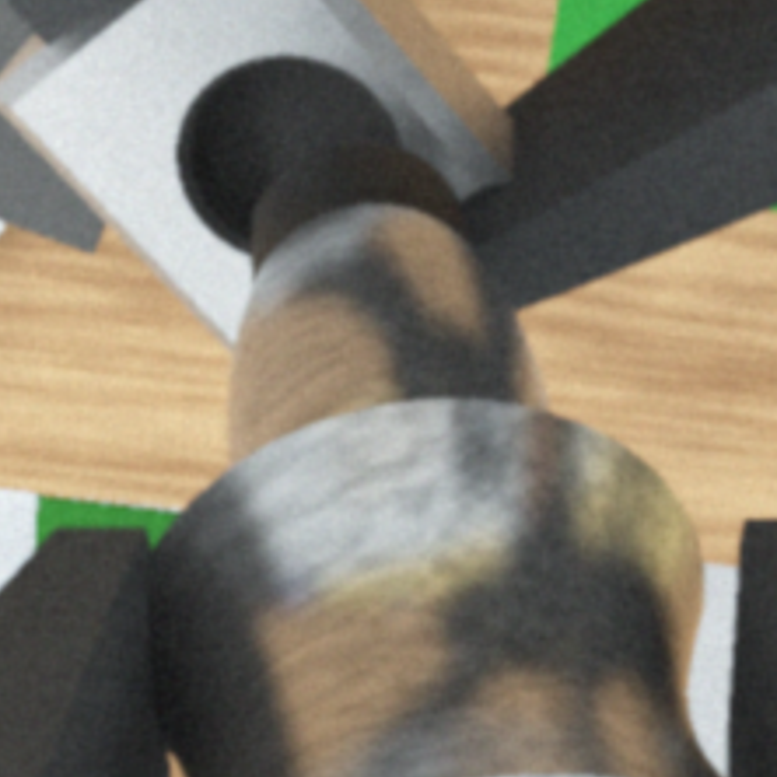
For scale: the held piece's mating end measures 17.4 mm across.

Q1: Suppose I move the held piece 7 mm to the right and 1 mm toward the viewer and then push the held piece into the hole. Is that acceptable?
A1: Not yet. That move goes the wrong way. Tilt the held piece's back end 11 degrees to the left and 5 degrees toward the viewer, pivoting on its tip. Shift the held piece 7 mm to the left and 1 mm toward the viewer. Then guide it straight in.

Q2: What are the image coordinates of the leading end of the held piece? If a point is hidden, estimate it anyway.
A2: (356, 230)

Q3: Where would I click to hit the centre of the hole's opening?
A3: (289, 162)

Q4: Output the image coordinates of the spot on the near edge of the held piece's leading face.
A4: (380, 143)

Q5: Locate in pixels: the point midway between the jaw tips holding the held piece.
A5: (446, 644)

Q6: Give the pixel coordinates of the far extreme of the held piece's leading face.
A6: (333, 311)

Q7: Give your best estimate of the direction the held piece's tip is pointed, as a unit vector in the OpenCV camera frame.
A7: [-0.13, -0.48, 0.87]

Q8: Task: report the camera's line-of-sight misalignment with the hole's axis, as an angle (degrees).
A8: 25 degrees

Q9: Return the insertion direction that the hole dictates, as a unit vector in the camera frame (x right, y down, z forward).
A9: [0.04, -0.37, 0.93]

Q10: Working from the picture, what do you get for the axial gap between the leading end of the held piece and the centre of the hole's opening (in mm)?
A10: 8 mm

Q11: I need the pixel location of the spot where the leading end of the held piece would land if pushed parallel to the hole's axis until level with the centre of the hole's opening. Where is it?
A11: (363, 191)

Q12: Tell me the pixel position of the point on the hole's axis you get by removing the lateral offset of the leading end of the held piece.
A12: (278, 200)
